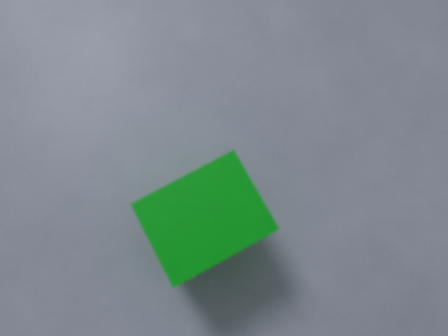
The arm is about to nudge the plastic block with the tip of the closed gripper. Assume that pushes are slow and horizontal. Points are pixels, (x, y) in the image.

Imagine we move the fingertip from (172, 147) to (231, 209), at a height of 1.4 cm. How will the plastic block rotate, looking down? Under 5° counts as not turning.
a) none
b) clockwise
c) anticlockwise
b
